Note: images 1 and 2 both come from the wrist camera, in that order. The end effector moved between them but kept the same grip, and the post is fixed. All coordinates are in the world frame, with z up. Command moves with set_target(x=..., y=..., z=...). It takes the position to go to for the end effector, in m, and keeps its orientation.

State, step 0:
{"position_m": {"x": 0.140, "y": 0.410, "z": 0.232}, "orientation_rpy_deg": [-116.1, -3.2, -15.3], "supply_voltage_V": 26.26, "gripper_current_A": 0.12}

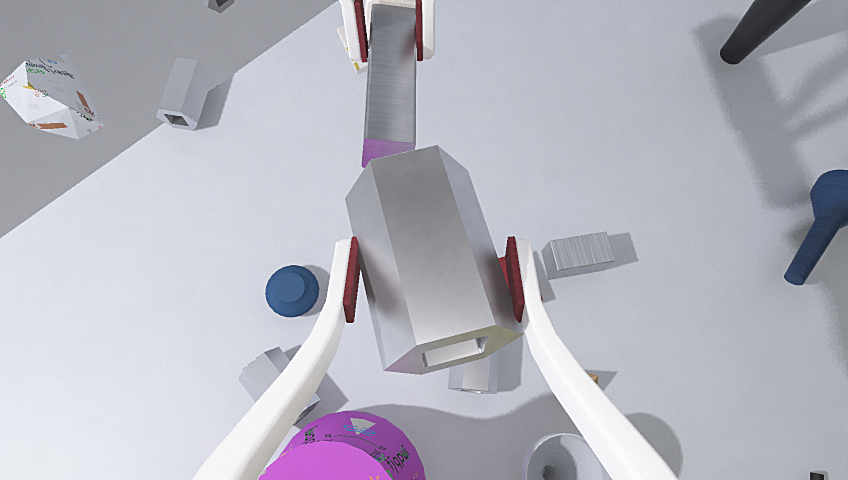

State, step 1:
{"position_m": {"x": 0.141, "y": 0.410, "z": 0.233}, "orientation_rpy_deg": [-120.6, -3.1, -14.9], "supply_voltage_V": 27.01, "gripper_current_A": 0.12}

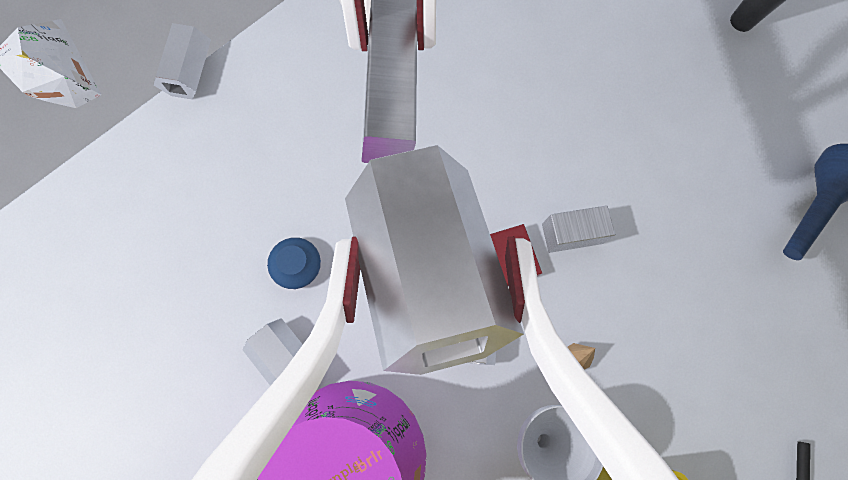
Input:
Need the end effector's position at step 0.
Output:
{"x": 0.140, "y": 0.410, "z": 0.232}

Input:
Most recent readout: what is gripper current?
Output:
0.12 A

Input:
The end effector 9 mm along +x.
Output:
set_target(x=0.150, y=0.410, z=0.233)
